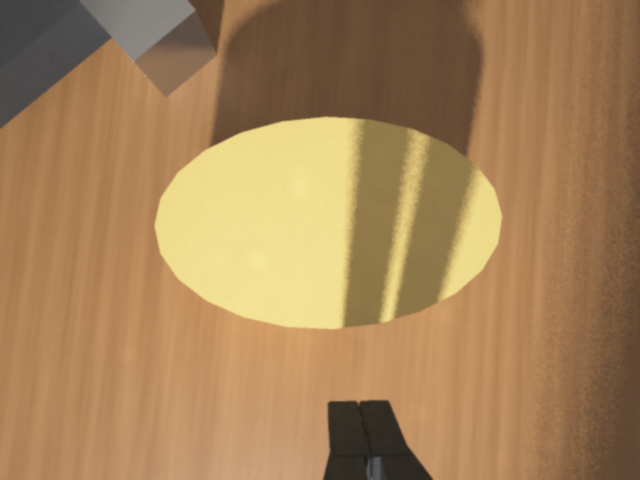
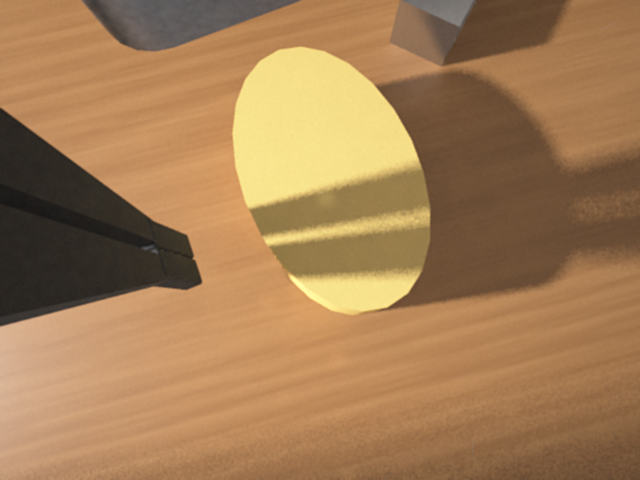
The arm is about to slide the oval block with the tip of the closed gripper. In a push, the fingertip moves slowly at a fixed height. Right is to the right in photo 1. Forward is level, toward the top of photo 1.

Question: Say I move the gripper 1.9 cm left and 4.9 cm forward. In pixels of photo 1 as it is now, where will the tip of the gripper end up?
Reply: (305, 275)

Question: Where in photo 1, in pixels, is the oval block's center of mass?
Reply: (327, 227)

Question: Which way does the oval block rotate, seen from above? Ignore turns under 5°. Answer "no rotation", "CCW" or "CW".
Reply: CW

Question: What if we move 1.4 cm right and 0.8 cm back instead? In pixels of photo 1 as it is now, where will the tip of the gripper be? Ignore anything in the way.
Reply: (397, 434)

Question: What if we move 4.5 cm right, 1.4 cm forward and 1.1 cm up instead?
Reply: (494, 378)
